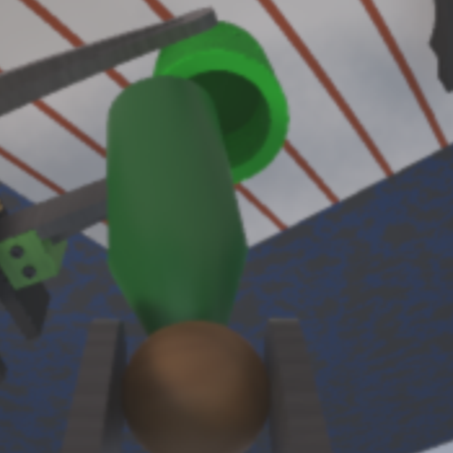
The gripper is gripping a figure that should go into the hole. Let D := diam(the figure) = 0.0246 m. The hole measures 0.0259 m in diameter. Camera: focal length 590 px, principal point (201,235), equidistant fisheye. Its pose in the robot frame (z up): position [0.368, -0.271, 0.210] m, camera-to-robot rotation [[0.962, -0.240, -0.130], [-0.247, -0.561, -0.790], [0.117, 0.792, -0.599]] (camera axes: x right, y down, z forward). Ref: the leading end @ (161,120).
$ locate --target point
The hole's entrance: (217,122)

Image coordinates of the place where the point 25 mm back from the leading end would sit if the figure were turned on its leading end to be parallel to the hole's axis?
(155,167)
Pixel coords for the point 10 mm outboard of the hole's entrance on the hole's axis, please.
(218,137)
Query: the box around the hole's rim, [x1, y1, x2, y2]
[162, 69, 270, 170]
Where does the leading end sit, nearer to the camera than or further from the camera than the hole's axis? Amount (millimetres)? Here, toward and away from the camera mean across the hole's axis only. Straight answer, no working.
3.2 mm nearer
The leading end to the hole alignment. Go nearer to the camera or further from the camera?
Further
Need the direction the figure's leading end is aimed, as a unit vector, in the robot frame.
[-0.03, -0.09, -1.00]
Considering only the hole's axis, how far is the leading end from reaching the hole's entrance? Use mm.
7.8 mm
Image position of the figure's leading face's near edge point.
(162,75)
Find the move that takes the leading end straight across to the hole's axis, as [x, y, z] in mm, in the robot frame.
[11.3, -6.2, 2.5]
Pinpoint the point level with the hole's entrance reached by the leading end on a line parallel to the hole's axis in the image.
(163,109)
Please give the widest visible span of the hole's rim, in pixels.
108
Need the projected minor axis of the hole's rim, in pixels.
100
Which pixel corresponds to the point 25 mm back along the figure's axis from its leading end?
(170,196)
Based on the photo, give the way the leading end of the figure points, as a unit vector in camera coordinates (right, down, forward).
[-0.12, -0.73, 0.67]
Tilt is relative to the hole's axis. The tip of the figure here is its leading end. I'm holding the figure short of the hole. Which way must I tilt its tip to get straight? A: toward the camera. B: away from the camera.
B
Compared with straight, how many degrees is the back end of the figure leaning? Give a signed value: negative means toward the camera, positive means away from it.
+16°
